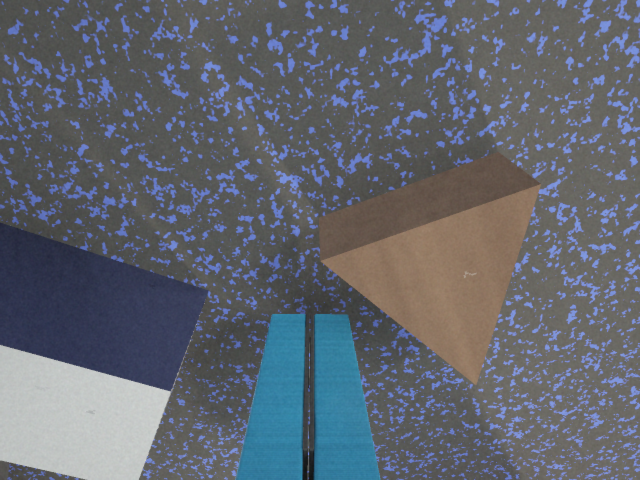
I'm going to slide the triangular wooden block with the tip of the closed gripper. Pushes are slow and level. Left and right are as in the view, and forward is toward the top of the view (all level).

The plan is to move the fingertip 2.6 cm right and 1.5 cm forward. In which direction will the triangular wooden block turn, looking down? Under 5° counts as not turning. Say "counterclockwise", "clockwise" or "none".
counterclockwise

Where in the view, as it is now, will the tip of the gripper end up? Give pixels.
(436, 292)

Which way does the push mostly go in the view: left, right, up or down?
right

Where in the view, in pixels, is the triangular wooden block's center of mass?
(432, 260)
